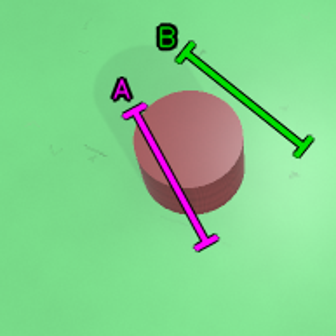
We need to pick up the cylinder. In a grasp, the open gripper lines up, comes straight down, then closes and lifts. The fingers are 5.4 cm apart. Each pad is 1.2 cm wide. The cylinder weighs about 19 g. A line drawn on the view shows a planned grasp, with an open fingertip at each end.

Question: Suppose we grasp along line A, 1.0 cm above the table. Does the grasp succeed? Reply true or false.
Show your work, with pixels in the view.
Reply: Open fingertips: (134, 111) and (206, 242)
Way in: clear.
The fingers overlap it by 1.1 cm from their tips.
Width at the pads: 3.3 cm
Once gripped, the pads press on it about 15° from head-on.
Weight: about 19 g
Center of mass: (190, 153), 1.0 cm horizontally from the middle of where it's gripped
The pads can hold that.
Answer: true
